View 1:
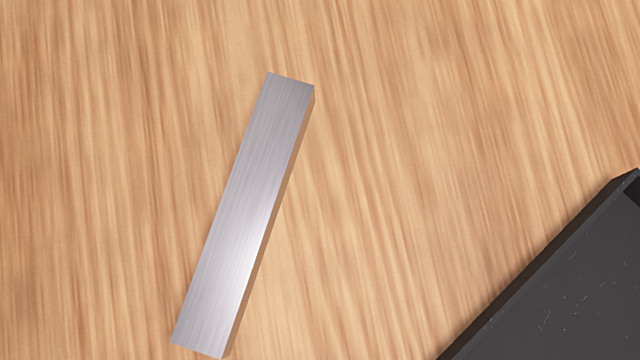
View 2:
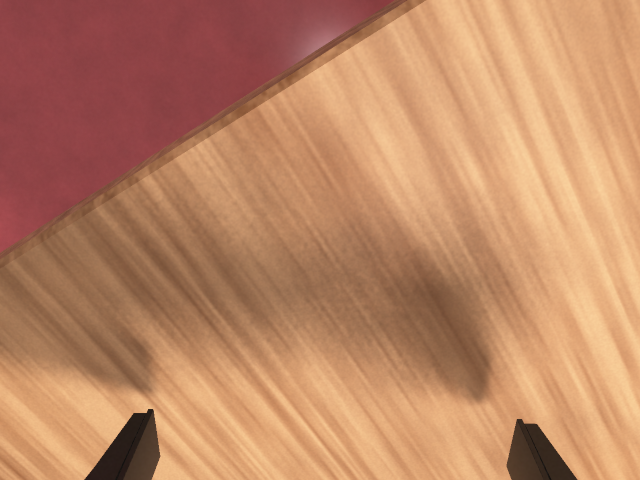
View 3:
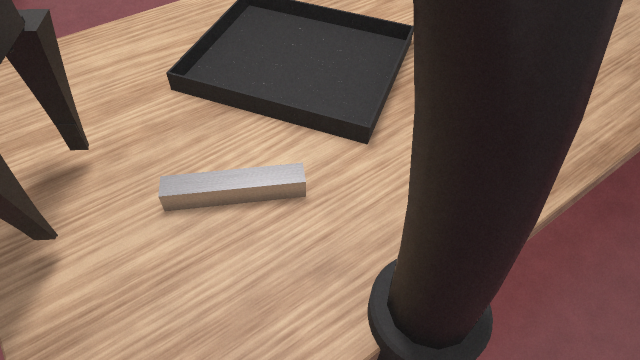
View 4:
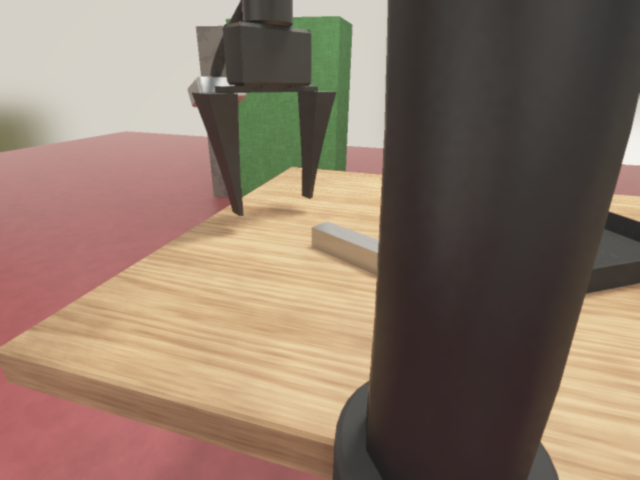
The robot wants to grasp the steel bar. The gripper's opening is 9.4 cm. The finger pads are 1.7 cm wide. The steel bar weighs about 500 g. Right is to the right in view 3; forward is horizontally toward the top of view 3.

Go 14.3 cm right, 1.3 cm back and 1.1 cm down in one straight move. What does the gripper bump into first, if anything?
Nothing
